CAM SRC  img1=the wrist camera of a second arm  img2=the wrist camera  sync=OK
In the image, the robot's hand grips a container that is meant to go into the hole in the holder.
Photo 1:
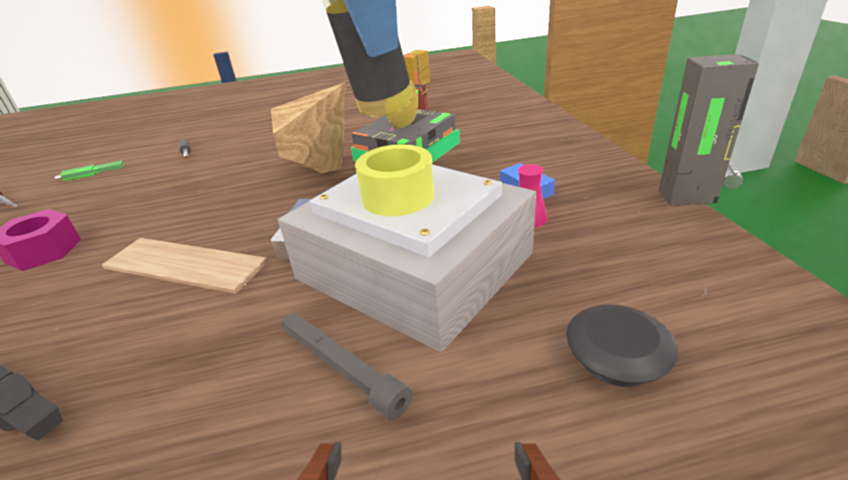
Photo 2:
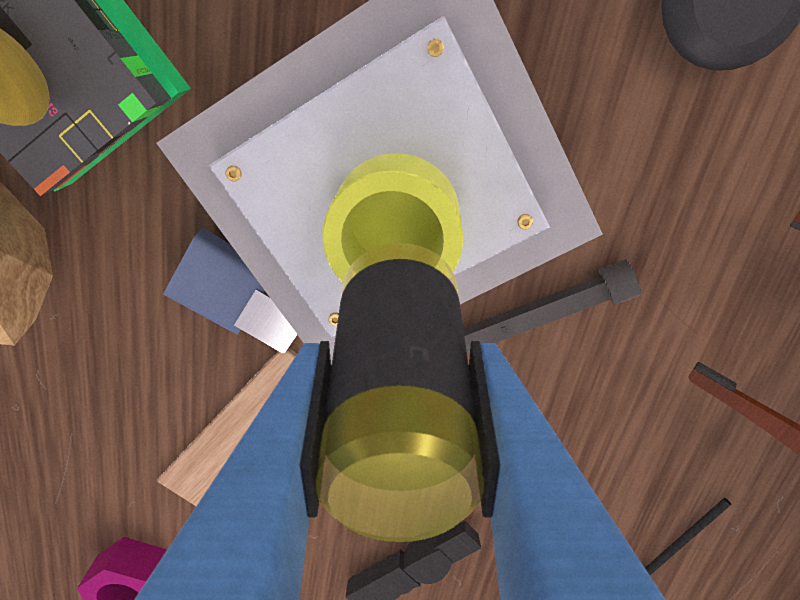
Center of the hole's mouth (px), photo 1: (393, 159)
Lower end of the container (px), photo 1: (387, 105)
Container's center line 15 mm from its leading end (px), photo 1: (377, 73)
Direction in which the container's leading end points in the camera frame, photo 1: [0.22, 0.74, 0.64]
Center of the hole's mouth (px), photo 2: (392, 241)
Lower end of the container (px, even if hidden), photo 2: (400, 287)
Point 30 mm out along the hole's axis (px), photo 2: (383, 288)
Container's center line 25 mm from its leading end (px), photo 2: (400, 363)
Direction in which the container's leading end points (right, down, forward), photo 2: [0.00, -0.58, 0.81]
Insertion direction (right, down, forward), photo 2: [0.05, -0.43, 0.90]
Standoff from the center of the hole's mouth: 28 mm
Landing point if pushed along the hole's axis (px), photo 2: (405, 243)
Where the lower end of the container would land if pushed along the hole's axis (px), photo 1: (394, 162)
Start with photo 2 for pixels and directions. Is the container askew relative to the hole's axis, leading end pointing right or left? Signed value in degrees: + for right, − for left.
-4.3
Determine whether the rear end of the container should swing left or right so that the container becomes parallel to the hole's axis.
Left
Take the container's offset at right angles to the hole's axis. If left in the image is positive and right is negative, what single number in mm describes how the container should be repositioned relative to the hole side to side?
+3 mm
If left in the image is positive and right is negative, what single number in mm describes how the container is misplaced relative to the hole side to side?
-3 mm
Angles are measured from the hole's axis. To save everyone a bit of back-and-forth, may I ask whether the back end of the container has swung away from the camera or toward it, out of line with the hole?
Away
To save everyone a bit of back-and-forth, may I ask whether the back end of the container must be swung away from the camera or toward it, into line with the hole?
Toward
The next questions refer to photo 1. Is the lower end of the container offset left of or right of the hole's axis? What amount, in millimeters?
0 mm
